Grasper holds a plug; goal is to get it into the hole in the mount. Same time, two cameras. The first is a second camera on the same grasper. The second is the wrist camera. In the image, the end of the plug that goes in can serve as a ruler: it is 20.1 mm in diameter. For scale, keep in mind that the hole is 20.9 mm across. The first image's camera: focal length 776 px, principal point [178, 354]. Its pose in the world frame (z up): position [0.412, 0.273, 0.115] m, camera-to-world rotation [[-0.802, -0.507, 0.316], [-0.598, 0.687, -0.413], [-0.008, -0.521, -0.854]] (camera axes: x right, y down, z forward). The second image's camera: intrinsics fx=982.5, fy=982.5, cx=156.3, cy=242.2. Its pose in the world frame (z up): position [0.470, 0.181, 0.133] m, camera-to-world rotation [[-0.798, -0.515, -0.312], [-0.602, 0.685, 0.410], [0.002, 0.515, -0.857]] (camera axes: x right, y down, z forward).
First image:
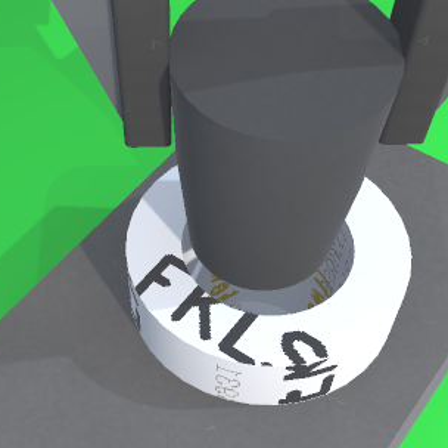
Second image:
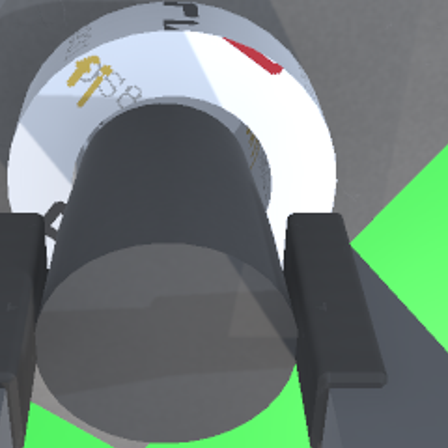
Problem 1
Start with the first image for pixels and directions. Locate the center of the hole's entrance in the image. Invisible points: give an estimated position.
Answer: [267, 244]

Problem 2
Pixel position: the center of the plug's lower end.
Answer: [260, 229]

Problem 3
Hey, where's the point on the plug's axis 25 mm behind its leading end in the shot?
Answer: [283, 66]

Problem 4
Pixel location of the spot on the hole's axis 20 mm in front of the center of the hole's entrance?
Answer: [286, 113]

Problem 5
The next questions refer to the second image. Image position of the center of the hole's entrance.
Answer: [171, 189]

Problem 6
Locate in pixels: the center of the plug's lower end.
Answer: [164, 178]

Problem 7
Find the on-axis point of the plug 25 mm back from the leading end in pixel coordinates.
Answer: [165, 337]

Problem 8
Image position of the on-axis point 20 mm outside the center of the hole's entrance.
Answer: [175, 296]

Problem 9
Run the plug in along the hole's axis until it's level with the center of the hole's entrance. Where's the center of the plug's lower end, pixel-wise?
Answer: [164, 175]

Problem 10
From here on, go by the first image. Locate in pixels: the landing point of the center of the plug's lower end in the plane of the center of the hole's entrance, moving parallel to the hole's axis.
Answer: [260, 233]

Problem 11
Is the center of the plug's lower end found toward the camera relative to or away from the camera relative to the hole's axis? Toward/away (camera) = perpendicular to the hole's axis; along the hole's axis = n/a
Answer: Away

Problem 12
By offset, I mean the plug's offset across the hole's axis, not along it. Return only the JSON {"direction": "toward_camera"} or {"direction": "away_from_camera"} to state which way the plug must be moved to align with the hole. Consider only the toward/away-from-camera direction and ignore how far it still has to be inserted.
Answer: {"direction": "toward_camera"}

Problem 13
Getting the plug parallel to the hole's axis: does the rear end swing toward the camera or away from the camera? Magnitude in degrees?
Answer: Away, 4.0°

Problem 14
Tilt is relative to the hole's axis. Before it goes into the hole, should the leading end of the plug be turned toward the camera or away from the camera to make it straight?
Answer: toward
